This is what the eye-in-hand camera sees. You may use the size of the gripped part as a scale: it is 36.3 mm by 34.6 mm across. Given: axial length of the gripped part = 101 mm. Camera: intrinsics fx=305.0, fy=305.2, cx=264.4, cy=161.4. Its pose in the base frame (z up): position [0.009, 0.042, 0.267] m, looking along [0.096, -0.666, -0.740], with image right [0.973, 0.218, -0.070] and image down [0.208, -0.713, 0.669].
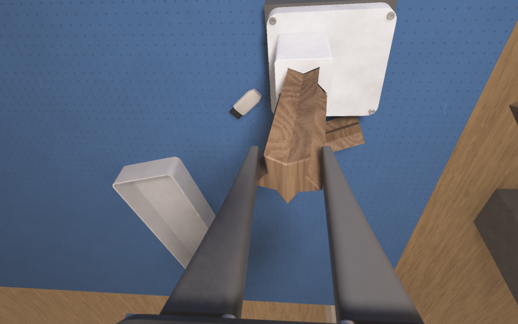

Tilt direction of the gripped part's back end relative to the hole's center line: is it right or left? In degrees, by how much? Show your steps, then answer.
Tip at (303, 87)
50 mm back along its center line: (296, 124)
If it were straight, that would be at (305, 125)
The difference has a component of 8.2 px left
At about 1.59 px/mm, that's 8.2 / 1.59 = 5.2 mm
Its back end leans asin(5.2 / 50) = 6° that way, so its tip points right
So: left, 6°
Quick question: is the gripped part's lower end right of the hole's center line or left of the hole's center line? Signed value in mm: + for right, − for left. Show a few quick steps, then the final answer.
Tip at (303, 87), hole at (303, 87)
Gap along the axis ≈ 2.7 mm
Pushed straight in, it lands at (303, 85)
Its miss has a component of 0.1 px right
Scale that way ≈ 1.33 px/mm
Offset = 0.1 / 1.33 = 0.1 mm
So: 0.1
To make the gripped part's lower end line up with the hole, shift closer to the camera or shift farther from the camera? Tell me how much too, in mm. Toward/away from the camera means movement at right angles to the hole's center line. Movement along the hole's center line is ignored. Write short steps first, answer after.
Tip at (303, 87), hole at (303, 87)
Gap along the axis ≈ 2.7 mm
Pushed straight in, it lands at (303, 85)
Its miss has a component of 1.6 px closer to the camera
Scale that way ≈ 1.19 px/mm
Offset = 1.6 / 1.19 = 1.3 mm
So: farther, 1.3 mm
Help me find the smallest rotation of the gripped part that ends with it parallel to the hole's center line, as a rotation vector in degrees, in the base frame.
[-1, 6, 0]
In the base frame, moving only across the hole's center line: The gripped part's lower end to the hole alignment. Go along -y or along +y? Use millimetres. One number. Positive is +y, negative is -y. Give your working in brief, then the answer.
Move right ≈ -0.1 mm, along [0.94, 0.34, 0.00]
Move farther from the camera ≈ 1.4 mm, along [0.34, -0.94, 0.00]
y: -0.1 × 0.34 + 1.4 × -0.94 = -1.3 mm
So: -1.3
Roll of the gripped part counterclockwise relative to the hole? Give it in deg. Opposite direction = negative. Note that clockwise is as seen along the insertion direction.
0
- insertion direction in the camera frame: [0.07, -0.67, 0.74]
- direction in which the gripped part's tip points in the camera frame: [0.18, -0.65, 0.74]
